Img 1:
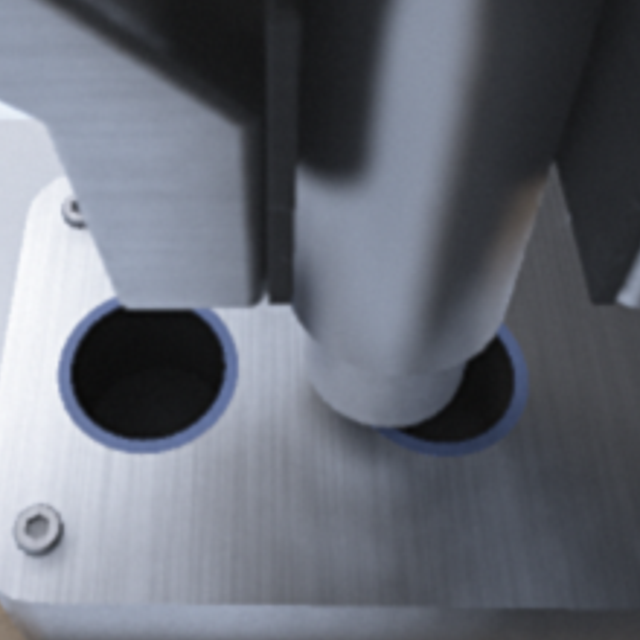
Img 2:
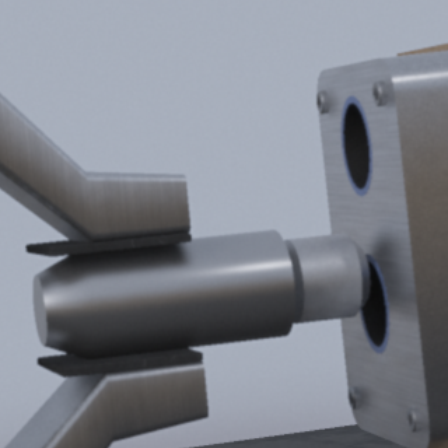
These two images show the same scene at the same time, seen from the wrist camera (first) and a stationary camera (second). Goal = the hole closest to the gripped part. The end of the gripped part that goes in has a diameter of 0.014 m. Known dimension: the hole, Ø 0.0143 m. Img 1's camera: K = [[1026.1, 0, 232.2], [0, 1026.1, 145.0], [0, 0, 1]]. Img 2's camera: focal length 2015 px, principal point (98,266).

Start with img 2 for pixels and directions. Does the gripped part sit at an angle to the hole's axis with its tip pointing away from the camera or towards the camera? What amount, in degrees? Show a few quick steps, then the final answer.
Tip at (359,273)
50 mm back along its center line: (64,307)
If it were straight, that would be at (62,311)
The difference has a component of 1.6 px towards the camera
At about 0.87 px/mm, that's 1.6 / 0.87 = 1.8 mm
Its tail end leans asin(1.8 / 50) = 2° that way, so its tip points away from the camera
So: away, 2 deg
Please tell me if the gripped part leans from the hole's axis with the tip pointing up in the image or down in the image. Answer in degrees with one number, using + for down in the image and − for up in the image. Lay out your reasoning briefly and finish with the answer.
Tip at (359,273)
50 mm back along its center line: (64,307)
If it were straight, that would be at (62,311)
The difference has a component of 3.5 px up in the image
At about 6.21 px/mm, that's 3.5 / 6.21 = 0.6 mm
Its tail end leans asin(0.6 / 50) = 1° that way, so its tip points down in the image
So: +1
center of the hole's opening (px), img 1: (435,369)
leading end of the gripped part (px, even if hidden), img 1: (380,365)
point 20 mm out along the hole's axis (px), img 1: (472,245)
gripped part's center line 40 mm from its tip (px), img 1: (434,32)
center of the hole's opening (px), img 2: (373,303)
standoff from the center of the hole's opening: 1.6 mm
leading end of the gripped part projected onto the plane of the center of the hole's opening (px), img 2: (369,272)
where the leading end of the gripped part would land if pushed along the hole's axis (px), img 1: (378,373)
